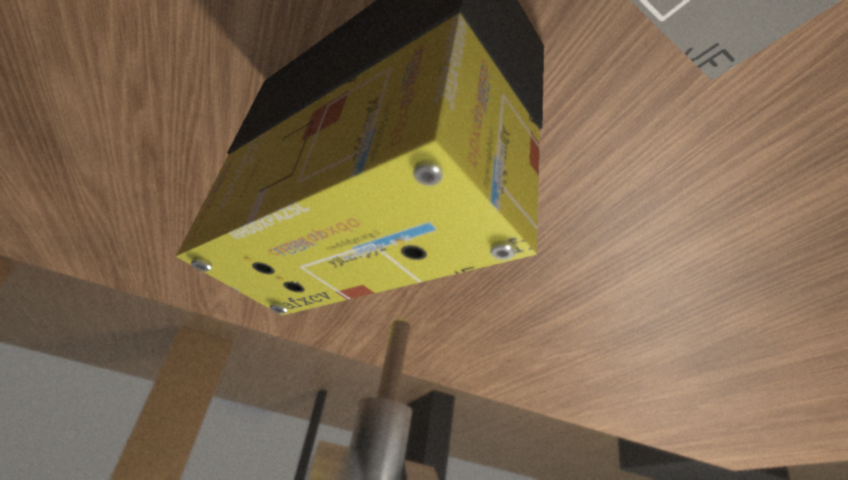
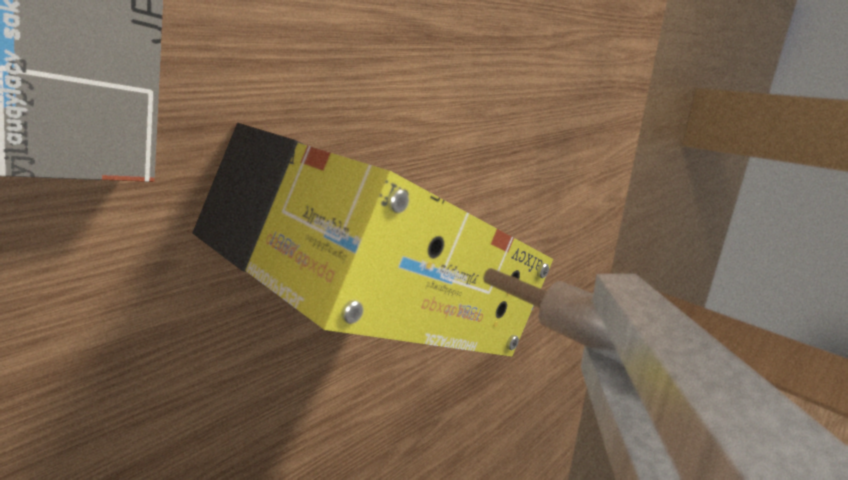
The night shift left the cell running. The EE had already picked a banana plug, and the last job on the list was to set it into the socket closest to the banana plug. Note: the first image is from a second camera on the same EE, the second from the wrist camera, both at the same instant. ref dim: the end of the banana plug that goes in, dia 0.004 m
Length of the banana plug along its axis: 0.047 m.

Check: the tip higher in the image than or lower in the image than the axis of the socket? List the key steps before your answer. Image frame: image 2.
Tip at (486, 274), socket at (436, 247)
Gap along the axis ≈ 19.0 mm
Pushed straight in, it lands at (430, 250)
Its miss has a component of 5.0 px toward the bottom of the picture
Scale that way ≈ 3.74 px/mm
Offset = 5.0 / 3.74 = 1.3 mm
Answer: Lower
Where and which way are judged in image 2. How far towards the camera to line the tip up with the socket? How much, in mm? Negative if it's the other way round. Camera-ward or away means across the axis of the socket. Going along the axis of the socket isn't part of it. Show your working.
Image 2: tip at (486, 274), socket at (436, 247)
Image 1: tip at (401, 321), socket at (413, 252)
Let g be the gap along the axis, d the offset away from image 2's camera, and s the offset downward in image 2
s ≈ 1.3 mm
In image 2 it looks 13.8 mm out along the axis: 0.78 g + 0.63 d = 13.8
In image 1 it looks 0.2 mm across the axis (right is positive): -0.73 d - 0.68 s = 0.2
Solving: g = 18.9 mm, d = -1.5 mm
Answer: -1.5
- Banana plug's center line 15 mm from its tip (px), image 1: (388, 390)
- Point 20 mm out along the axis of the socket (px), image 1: (399, 329)
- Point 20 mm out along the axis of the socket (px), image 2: (495, 272)
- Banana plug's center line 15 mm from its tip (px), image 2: (540, 298)
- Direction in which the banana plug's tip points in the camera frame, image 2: [-0.69, -0.30, 0.66]
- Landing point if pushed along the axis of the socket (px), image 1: (415, 248)
